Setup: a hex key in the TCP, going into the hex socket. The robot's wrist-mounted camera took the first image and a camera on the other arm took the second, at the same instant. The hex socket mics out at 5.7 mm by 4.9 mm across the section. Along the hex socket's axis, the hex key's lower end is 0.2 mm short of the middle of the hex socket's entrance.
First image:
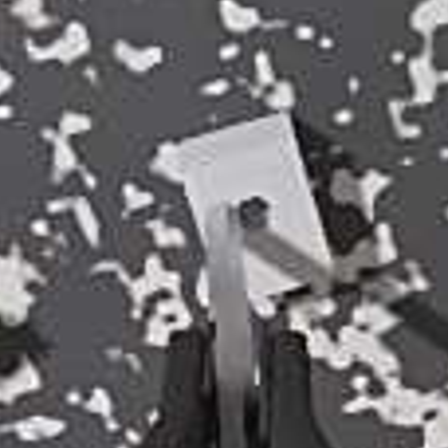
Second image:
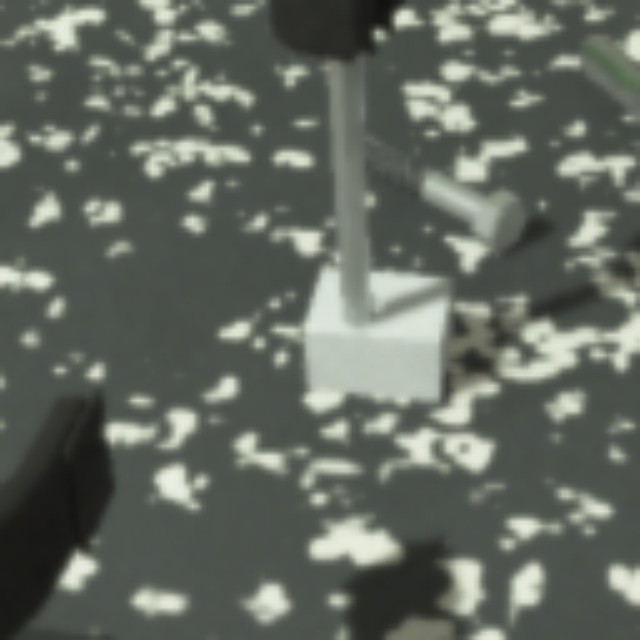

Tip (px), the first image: (221, 216)
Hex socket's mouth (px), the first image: (254, 214)
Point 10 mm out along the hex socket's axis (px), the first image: (257, 242)
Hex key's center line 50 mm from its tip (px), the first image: (234, 397)
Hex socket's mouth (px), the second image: (368, 303)
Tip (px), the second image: (357, 320)
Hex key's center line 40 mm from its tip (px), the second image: (345, 80)
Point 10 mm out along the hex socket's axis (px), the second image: (366, 251)
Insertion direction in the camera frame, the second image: [0.03, 0.67, 0.74]
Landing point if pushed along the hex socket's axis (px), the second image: (357, 320)
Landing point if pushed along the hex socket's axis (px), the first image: (221, 215)
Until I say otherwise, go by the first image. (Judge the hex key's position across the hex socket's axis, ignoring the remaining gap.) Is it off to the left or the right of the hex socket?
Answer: left
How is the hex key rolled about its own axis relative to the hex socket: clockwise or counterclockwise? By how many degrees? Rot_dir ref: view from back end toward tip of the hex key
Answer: Unclear from this view: somewhere between 5 degrees clockwise and 24 degrees counterclockwise. I'd look again from closer, or from another side.
